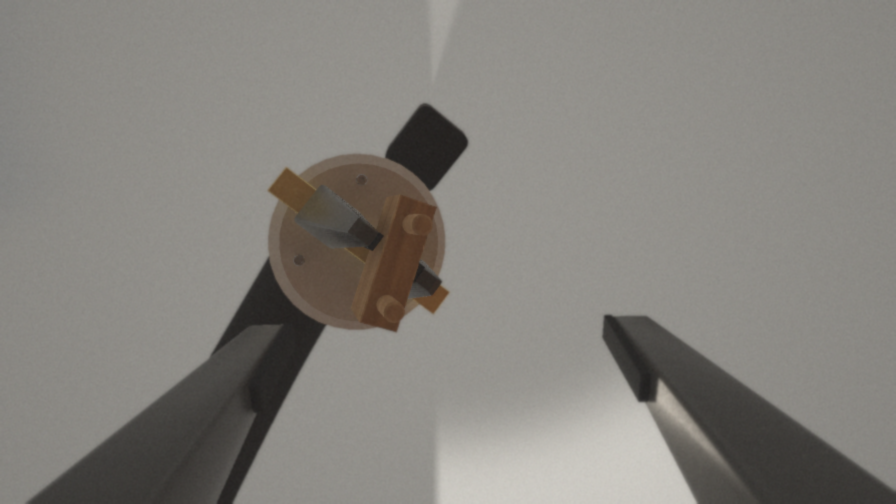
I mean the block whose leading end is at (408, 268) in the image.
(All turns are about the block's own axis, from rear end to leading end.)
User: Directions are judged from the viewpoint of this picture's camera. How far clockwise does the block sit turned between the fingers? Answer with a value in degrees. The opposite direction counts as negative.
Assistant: -19.6
